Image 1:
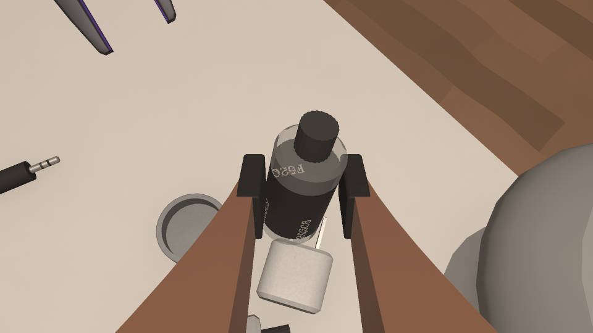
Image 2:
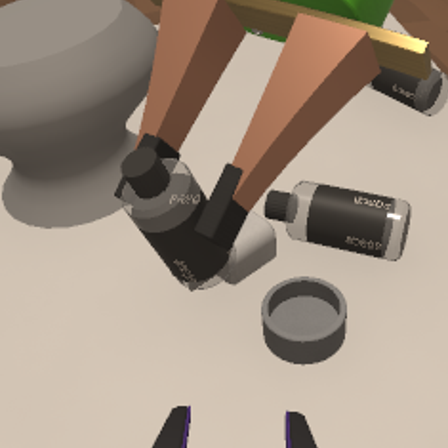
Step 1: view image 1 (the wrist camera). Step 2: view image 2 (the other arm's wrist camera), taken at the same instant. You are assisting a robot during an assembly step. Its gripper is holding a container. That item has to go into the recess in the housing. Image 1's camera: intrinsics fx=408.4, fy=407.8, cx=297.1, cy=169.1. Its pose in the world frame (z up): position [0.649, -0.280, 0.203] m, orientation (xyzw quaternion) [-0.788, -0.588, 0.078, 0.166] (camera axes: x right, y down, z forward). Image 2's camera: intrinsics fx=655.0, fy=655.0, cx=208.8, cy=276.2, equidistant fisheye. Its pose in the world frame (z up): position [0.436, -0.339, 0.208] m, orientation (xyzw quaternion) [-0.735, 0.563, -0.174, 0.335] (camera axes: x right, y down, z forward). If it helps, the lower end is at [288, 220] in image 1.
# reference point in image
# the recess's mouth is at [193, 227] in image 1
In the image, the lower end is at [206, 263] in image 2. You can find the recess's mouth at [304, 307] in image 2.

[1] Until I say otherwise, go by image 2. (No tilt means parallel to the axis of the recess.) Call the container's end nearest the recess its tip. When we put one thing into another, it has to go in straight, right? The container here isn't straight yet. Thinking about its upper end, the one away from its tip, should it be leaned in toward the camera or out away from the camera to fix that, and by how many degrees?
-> Out away from the camera, 9 degrees.
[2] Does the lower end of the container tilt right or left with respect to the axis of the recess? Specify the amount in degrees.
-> 15° right
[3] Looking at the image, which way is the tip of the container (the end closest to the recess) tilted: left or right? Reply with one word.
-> right
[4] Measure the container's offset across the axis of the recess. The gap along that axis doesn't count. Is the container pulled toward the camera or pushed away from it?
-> pushed
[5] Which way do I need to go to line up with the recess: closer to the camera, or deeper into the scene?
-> Closer to the camera.
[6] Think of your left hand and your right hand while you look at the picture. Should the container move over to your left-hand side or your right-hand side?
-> It should move over to the right-hand side.
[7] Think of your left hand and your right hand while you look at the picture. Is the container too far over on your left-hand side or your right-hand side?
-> It's too far over on the left-hand side.
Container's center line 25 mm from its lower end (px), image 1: [298, 189]
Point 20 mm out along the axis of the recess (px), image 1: [185, 217]
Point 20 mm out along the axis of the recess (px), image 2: [303, 271]
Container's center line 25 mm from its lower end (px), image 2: [183, 228]
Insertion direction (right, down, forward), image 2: [0.12, 0.69, 0.71]
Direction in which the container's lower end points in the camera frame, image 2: [0.36, 0.52, 0.77]
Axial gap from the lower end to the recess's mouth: 6 mm
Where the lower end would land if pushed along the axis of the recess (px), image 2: [208, 273]
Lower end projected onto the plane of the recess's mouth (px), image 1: [288, 222]
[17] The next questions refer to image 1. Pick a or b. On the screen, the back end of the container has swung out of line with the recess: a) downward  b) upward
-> b
